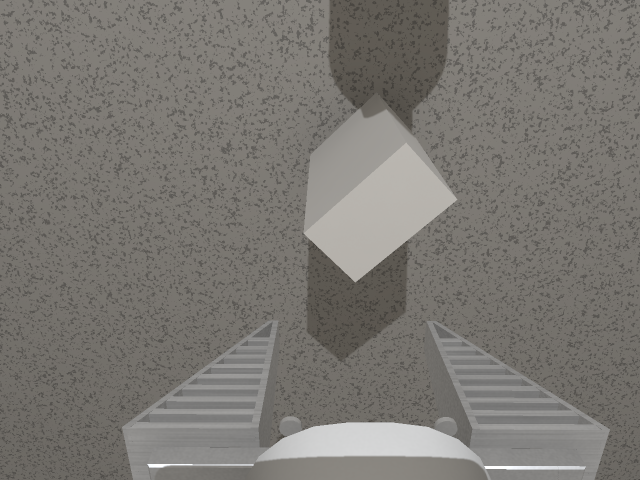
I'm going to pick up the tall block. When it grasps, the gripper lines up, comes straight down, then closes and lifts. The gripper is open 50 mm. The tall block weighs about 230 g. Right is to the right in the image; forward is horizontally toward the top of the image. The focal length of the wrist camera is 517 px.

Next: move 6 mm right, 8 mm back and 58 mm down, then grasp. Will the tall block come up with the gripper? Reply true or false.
false
